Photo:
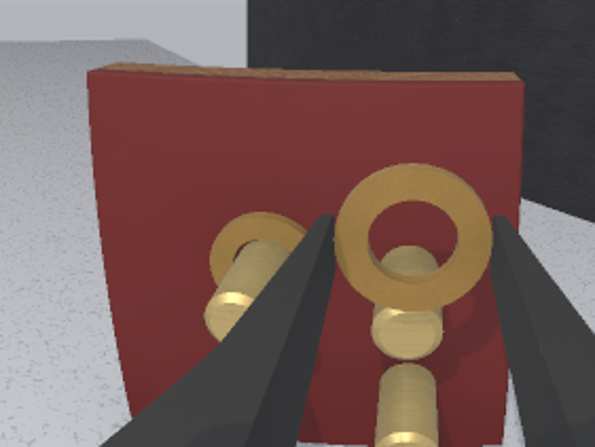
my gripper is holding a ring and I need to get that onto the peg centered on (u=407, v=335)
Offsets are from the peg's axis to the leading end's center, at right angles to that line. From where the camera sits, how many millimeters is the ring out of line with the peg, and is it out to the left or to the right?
0.9 mm, to the right
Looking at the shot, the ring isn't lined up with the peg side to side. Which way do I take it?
Left
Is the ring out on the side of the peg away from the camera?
No
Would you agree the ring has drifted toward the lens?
Yes
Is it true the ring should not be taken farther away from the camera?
No
